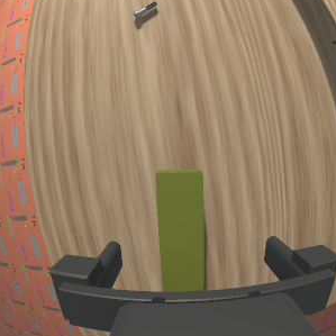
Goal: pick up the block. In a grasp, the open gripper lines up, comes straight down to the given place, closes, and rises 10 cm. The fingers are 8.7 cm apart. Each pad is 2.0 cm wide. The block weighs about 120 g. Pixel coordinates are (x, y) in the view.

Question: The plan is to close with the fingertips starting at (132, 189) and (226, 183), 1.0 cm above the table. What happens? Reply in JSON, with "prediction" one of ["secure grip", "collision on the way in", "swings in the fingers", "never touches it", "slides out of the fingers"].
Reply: {"prediction": "secure grip"}
